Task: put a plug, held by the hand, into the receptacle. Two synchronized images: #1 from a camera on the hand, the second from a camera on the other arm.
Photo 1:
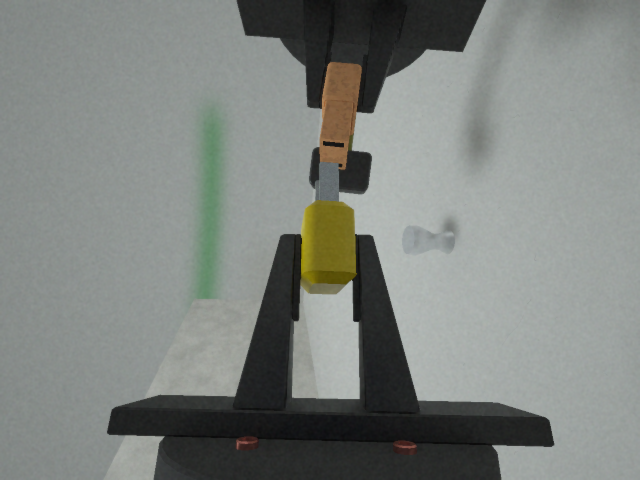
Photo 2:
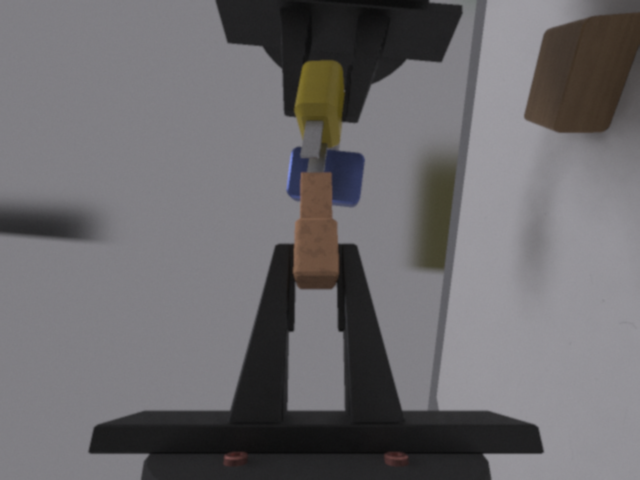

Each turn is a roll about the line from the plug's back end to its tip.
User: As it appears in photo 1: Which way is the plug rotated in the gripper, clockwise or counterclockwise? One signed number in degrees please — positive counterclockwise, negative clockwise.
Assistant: -8
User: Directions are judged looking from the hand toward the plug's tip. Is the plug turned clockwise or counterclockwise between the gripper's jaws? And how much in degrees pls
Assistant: clockwise, 8 degrees
